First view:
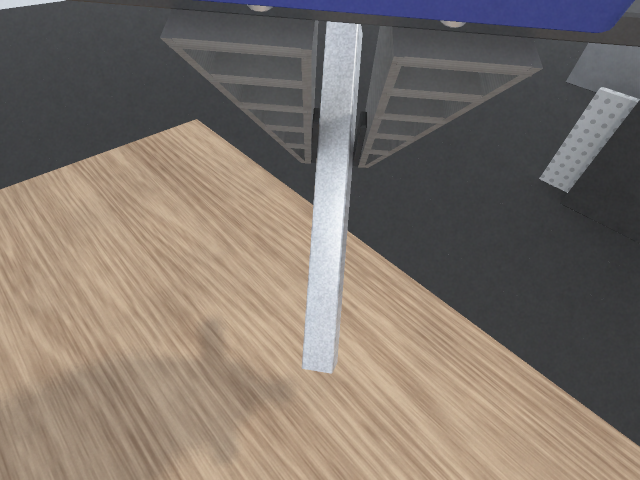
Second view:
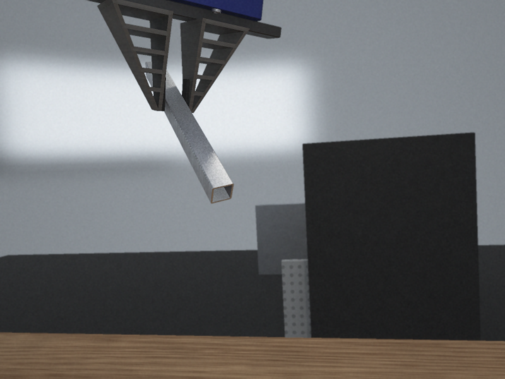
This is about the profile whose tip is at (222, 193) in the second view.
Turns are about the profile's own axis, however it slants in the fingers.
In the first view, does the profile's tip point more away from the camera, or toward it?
away
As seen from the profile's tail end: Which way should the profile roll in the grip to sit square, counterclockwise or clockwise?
counterclockwise
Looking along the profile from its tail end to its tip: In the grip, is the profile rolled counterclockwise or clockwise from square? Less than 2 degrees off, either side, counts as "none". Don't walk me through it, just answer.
clockwise
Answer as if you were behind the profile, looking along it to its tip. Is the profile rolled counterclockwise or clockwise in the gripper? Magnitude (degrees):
clockwise, 12.7 degrees
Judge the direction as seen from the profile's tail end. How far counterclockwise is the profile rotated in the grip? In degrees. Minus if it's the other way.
-12.7
